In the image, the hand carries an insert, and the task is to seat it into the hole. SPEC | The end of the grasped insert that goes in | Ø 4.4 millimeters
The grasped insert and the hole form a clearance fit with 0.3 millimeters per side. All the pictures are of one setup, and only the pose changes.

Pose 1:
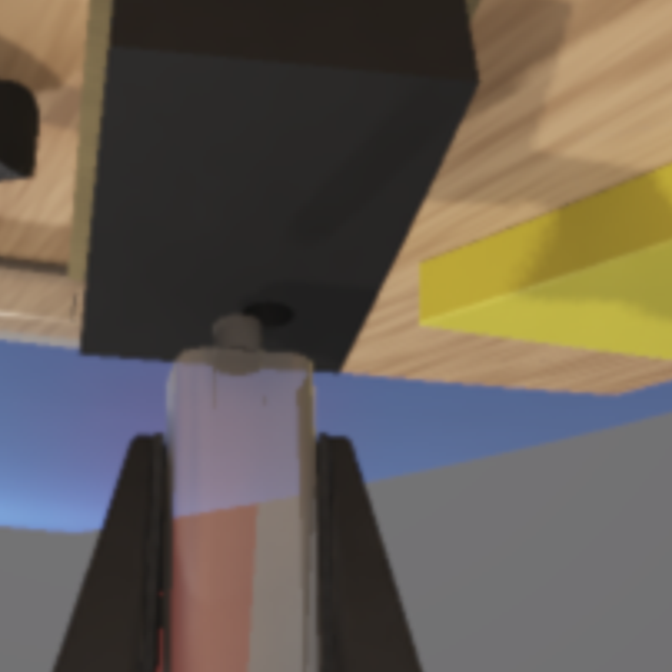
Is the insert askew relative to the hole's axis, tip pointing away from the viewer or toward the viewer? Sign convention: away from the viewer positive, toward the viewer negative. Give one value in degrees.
-3

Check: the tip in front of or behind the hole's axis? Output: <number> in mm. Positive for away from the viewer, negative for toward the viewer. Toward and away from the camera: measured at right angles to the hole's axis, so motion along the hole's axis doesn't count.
-3

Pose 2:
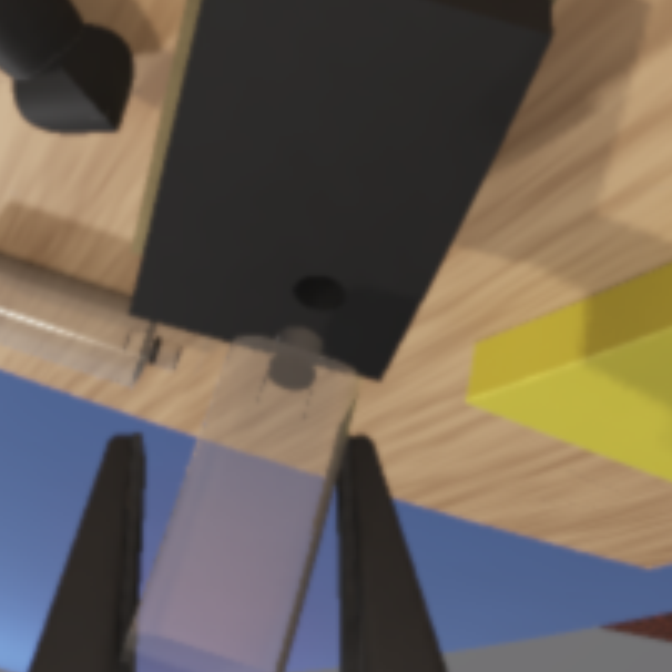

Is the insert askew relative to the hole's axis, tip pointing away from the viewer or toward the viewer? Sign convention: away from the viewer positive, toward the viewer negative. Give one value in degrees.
0

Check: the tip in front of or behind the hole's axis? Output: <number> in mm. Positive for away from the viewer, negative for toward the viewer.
1

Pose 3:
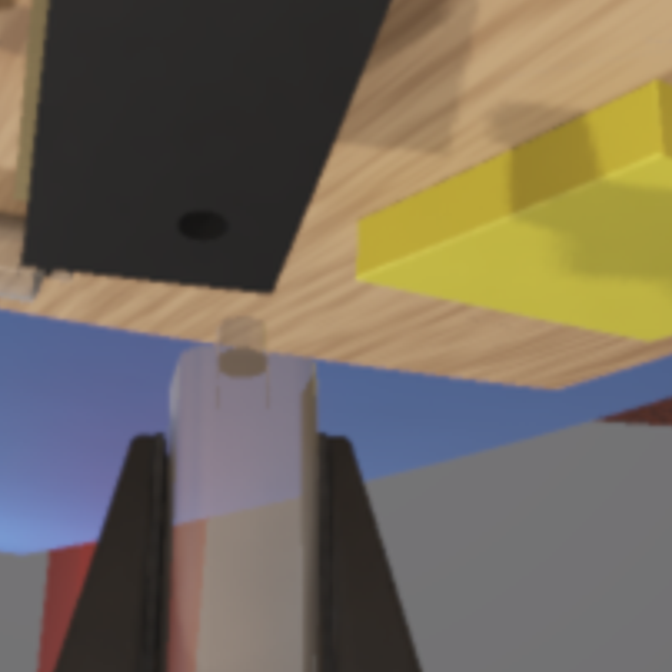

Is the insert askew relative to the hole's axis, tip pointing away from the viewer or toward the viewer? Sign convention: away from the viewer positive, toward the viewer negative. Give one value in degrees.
-2

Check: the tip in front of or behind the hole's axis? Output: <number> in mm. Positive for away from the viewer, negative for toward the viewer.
-1

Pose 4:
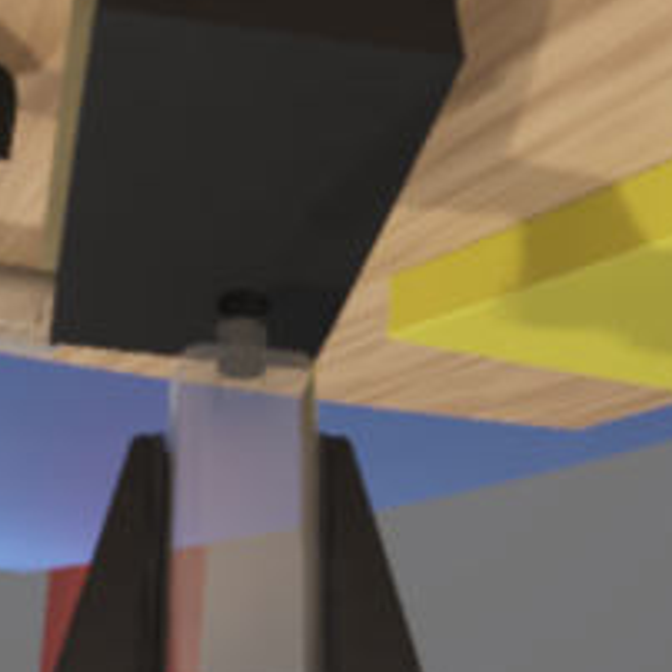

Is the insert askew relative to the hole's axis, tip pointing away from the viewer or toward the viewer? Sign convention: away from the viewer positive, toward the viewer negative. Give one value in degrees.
0

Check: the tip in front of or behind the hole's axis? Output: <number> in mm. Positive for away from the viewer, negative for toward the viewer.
0

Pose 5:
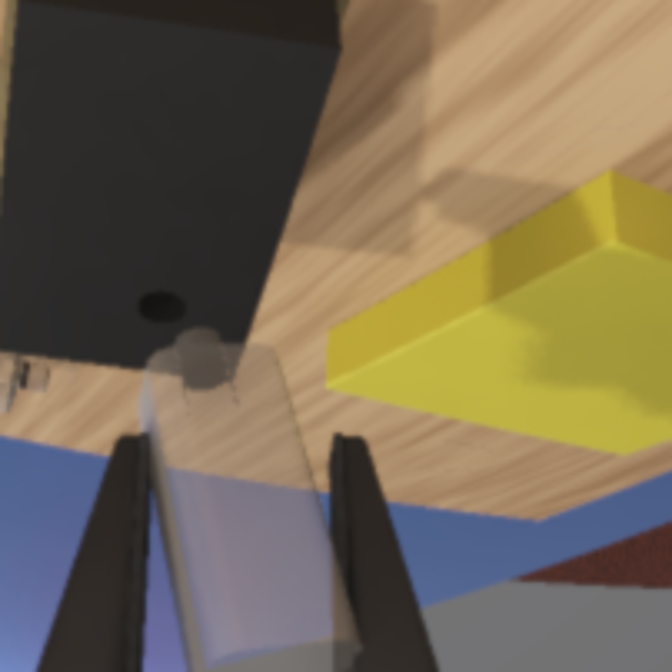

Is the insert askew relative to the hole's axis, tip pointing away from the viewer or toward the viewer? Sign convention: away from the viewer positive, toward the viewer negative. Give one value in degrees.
3

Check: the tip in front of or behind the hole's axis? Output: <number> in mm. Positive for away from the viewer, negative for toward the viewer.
-5
